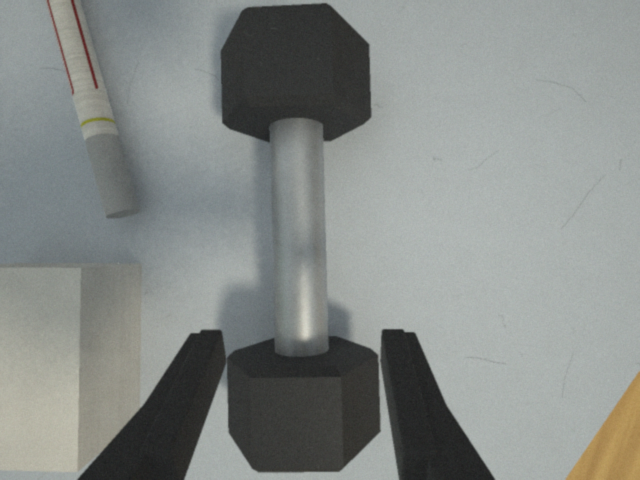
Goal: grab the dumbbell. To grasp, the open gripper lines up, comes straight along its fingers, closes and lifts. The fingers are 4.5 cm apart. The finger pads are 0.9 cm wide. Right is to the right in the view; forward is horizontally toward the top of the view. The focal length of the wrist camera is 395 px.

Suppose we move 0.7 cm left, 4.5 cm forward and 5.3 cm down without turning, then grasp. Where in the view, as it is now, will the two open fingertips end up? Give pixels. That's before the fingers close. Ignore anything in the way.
[244, 210] and [349, 208]

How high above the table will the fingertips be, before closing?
3.9 cm

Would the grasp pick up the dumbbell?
No

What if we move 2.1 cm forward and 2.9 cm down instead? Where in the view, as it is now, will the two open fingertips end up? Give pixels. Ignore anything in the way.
[247, 267] and [371, 266]

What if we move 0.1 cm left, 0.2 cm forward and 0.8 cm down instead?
[229, 335] and [375, 334]
